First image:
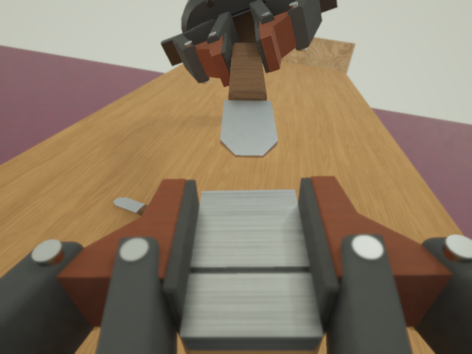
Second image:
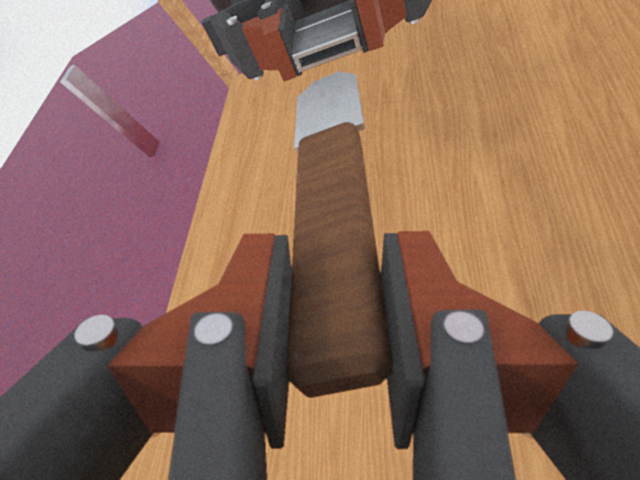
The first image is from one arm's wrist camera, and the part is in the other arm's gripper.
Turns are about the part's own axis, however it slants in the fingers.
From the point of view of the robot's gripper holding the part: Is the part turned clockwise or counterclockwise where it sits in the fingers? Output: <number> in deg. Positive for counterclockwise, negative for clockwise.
20
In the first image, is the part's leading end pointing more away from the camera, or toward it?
Toward
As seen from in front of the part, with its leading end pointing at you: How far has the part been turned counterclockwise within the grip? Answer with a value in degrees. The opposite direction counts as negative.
-20
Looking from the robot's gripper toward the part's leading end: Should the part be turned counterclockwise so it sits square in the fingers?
No
